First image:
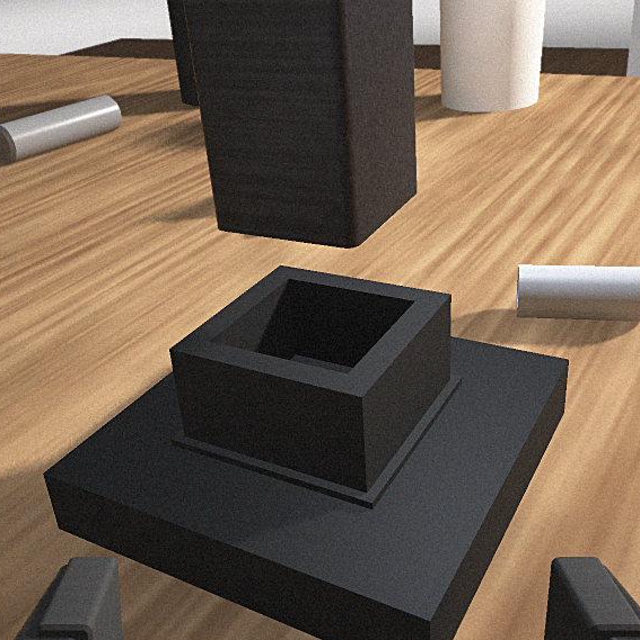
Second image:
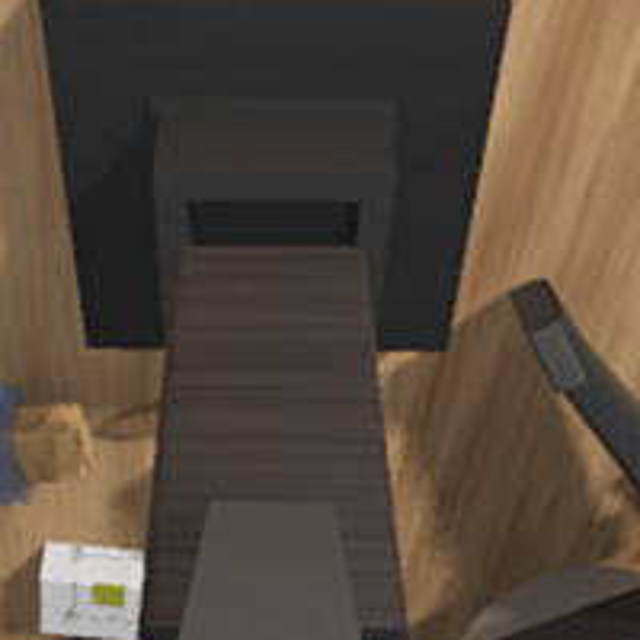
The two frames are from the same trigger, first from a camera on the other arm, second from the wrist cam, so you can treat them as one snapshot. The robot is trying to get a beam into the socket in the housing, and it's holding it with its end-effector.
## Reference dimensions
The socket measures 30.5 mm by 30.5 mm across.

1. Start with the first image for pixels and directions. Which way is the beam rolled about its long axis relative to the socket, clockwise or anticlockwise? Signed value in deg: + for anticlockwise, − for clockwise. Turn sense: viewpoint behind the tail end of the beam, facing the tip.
1
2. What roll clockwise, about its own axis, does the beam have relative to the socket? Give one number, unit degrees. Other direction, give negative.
-1
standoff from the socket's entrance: 21.4 mm
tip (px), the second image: (269, 318)
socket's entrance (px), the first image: (314, 320)
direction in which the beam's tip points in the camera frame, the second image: [0.01, -0.69, 0.72]
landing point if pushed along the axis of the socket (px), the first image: (326, 306)
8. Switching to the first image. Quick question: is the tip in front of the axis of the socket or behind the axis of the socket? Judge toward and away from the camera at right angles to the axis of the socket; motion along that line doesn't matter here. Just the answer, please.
behind
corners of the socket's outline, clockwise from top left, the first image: (209, 341), (288, 278), (415, 301), (347, 373)
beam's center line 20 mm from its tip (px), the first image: (310, 108)
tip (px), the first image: (319, 209)
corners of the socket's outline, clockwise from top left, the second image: (186, 199), (360, 201), (348, 331), (192, 329)
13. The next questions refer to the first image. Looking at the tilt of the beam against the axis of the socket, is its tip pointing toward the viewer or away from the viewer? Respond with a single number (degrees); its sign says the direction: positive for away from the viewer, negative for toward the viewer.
1
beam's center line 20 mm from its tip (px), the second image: (269, 406)
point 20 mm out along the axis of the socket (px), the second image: (273, 341)
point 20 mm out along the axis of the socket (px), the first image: (307, 228)
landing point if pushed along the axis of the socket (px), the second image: (268, 240)
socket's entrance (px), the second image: (272, 269)
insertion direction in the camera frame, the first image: [0.08, 0.88, 0.47]
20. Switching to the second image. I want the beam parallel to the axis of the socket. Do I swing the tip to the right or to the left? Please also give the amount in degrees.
0°
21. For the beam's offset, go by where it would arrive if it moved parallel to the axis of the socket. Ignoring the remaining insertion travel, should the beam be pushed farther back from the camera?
Yes.
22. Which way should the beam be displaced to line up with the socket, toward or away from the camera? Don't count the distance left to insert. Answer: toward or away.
away
